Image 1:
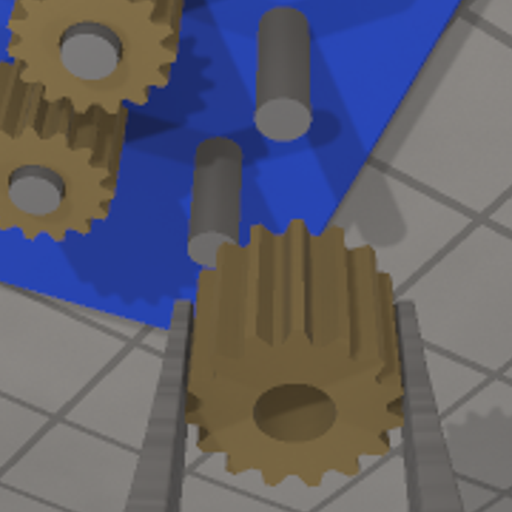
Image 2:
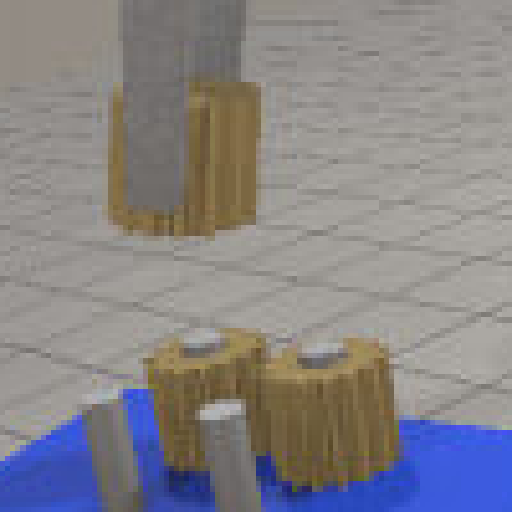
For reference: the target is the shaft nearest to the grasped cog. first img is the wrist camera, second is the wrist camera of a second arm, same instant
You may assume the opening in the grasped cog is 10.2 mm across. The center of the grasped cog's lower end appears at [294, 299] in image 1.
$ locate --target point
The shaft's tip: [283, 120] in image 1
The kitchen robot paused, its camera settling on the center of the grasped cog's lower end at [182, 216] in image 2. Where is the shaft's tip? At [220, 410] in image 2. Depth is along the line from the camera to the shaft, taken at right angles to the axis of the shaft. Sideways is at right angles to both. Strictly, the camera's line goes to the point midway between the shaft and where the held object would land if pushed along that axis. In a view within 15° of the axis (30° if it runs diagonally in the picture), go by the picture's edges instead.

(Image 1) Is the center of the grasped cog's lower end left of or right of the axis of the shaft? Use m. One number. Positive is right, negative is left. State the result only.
0.0018
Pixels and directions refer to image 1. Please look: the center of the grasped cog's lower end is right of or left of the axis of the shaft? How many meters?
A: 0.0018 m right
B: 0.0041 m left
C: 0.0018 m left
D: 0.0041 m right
A
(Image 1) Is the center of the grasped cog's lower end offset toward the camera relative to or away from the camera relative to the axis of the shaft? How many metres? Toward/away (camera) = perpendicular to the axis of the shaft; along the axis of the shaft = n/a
Away, 0.0002 m
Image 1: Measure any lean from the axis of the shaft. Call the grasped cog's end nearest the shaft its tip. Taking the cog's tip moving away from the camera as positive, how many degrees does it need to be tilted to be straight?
-10°
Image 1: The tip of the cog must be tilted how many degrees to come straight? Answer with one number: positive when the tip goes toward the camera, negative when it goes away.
+10°
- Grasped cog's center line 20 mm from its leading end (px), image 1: [294, 398]
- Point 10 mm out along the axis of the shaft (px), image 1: [282, 161]
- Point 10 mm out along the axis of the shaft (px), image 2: [211, 360]
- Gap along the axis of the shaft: 0.0381 m
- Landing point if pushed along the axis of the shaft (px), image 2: [216, 413]
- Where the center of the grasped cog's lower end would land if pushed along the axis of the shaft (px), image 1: [294, 121]
